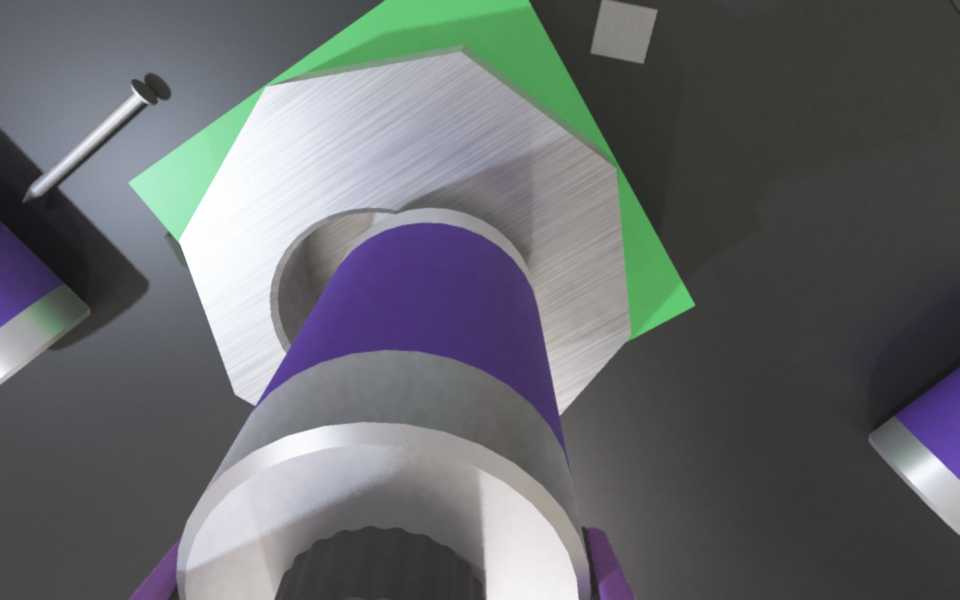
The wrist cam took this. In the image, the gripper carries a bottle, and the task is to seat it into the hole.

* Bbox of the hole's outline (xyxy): [276, 214, 479, 399]

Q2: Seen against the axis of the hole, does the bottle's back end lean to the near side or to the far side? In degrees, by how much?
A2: Near side, 1°
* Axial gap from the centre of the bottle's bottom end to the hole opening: 0.010 m
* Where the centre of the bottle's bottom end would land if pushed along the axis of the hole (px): (436, 291)
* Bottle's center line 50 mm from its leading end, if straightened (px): (421, 392)
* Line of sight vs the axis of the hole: 26°
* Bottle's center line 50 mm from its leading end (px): (420, 388)
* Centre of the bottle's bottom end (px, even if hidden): (434, 304)

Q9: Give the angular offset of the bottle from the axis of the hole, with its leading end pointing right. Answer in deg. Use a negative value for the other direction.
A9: 0
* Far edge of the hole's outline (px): (359, 397)
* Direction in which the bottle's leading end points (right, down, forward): [0.00, -0.38, 0.93]
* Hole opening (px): (378, 312)

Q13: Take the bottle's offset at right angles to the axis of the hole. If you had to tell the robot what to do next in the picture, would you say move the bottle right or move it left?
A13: I'd say move it left.

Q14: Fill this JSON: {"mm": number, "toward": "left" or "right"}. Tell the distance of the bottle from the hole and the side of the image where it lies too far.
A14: {"mm": 16, "toward": "right"}

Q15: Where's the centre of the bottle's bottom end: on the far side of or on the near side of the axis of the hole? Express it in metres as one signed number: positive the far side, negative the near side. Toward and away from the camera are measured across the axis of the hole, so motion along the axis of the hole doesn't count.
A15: -0.012

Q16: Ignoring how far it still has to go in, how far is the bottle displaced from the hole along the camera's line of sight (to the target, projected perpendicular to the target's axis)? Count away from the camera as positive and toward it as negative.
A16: -12 mm
